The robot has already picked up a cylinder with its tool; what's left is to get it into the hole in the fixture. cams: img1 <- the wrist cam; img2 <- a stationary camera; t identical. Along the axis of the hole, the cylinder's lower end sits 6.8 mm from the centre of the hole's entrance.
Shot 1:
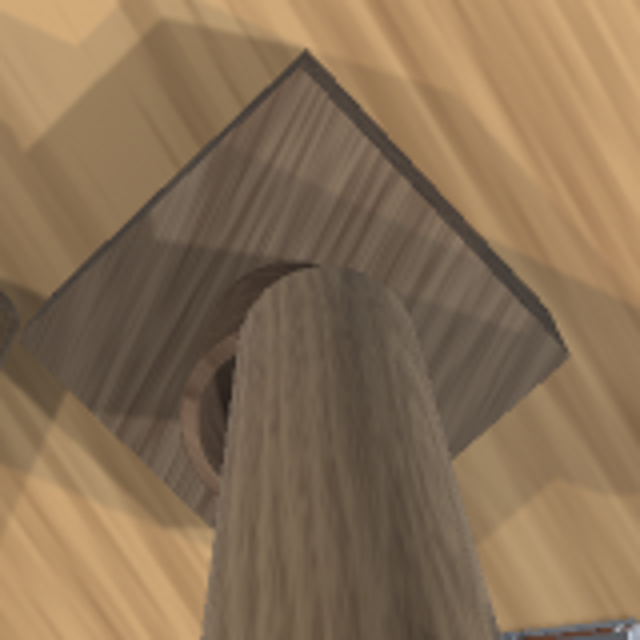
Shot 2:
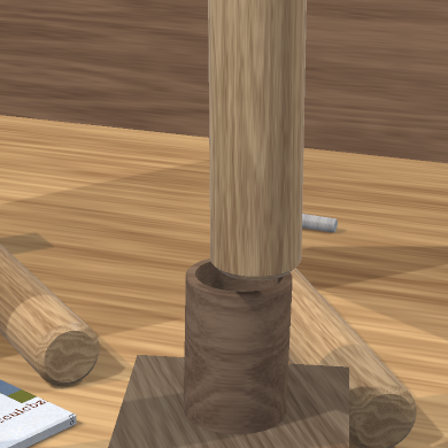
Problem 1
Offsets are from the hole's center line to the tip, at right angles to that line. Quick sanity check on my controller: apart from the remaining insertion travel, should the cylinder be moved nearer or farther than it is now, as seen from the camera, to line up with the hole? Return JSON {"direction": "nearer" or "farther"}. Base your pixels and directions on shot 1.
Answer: {"direction": "farther"}
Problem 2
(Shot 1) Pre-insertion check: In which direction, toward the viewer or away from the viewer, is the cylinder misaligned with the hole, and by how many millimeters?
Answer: Toward the viewer, 11.5 mm
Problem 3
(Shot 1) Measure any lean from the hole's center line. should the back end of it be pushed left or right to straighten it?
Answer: left
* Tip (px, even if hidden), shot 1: (327, 349)
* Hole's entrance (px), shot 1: (282, 424)
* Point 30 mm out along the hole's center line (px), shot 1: (268, 515)
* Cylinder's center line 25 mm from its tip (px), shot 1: (332, 416)
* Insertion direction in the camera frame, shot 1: [0.00, -0.29, 0.96]
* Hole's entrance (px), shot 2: (239, 274)
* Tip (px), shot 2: (255, 266)
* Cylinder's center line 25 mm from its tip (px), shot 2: (256, 156)
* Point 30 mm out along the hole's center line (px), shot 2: (243, 147)
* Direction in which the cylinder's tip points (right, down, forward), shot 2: [0.02, 0.91, 0.42]
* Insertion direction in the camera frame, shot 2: [-0.01, 0.92, 0.40]
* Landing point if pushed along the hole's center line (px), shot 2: (254, 294)
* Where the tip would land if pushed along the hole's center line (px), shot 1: (328, 333)
